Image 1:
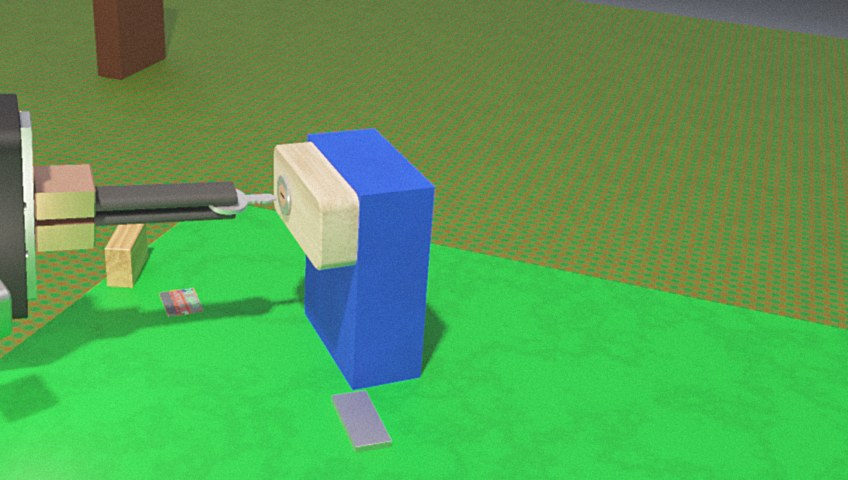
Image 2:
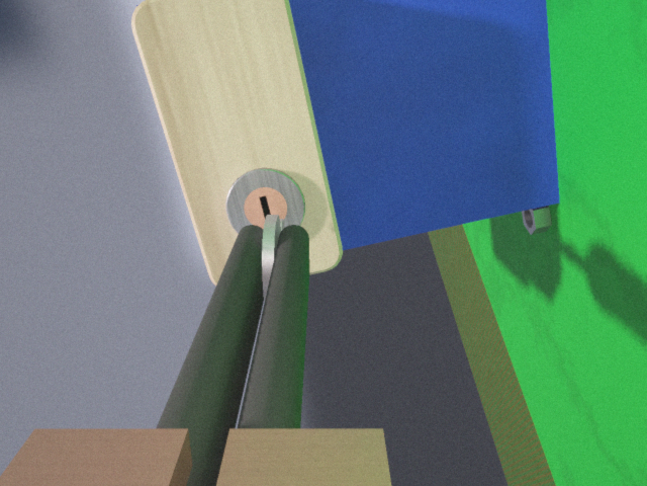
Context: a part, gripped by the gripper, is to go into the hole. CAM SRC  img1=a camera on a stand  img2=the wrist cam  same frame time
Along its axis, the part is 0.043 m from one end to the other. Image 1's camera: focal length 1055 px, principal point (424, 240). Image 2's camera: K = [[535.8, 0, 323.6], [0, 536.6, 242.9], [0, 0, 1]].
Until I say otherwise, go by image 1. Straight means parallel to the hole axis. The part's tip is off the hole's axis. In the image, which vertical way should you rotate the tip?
Up
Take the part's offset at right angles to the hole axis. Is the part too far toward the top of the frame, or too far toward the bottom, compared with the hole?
Too far toward the bottom
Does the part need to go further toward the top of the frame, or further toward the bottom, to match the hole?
Further toward the top
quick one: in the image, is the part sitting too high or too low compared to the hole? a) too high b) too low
b
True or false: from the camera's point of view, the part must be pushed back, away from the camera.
False
